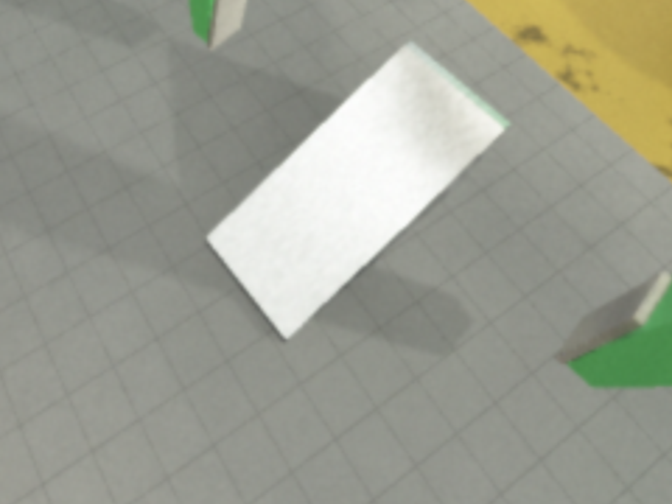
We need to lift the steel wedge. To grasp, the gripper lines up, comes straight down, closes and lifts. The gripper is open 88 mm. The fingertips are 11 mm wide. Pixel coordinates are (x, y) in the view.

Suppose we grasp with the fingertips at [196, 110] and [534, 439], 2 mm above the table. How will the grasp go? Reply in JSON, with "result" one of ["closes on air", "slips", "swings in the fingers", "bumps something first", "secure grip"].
{"result": "secure grip"}
